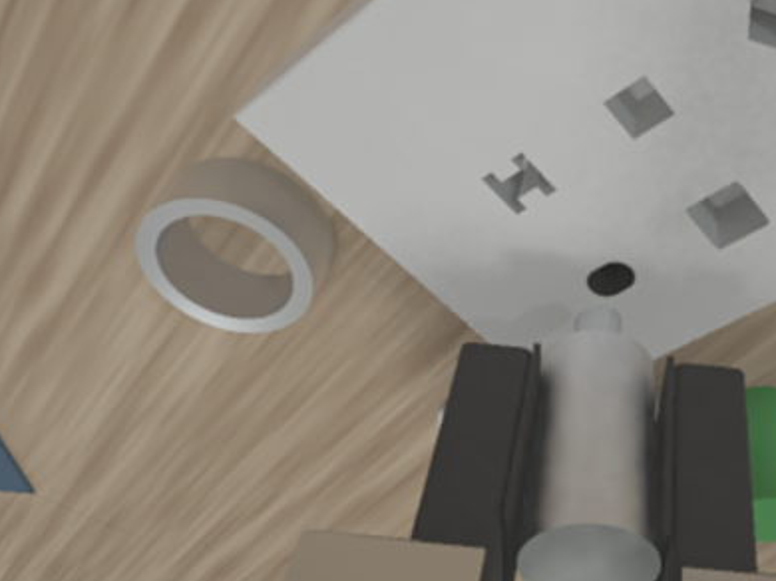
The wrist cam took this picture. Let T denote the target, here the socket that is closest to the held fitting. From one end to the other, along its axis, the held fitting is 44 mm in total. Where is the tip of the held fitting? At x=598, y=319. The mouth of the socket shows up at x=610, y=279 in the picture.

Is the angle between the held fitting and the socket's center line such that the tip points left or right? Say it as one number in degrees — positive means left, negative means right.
+3.1
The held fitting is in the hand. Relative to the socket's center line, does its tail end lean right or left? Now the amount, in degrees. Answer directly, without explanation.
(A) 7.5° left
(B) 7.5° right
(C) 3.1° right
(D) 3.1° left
C
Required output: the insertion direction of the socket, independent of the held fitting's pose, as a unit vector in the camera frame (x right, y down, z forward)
[0.06, -0.65, 0.76]
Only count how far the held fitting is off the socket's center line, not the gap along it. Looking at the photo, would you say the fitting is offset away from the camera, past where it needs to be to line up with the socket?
Yes
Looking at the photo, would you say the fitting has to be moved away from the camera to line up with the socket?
No
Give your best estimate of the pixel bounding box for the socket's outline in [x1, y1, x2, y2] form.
[587, 262, 634, 296]
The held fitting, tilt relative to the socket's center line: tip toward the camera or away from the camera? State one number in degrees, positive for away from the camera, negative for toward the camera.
+2.1
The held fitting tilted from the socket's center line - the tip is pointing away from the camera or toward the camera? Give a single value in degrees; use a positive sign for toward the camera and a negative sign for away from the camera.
-2.1
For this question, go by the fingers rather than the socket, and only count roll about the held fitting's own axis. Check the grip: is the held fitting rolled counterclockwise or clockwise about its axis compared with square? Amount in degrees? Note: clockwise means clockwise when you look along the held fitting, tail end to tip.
Counterclockwise, 17.1°
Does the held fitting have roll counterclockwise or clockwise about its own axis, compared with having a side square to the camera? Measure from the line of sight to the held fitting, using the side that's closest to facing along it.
Counterclockwise
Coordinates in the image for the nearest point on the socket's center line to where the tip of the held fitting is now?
x=606, y=316
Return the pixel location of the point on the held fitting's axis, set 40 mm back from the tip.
x=589, y=538
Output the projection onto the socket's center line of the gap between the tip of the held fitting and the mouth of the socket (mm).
8.9 mm
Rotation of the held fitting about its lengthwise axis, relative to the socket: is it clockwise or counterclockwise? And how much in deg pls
Clockwise, 24.8°
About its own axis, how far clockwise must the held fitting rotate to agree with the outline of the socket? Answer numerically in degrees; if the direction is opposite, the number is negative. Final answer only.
-24.8
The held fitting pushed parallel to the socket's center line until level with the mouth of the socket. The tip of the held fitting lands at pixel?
x=602, y=282
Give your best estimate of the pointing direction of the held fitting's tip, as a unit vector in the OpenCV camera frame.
[0.01, -0.63, 0.78]
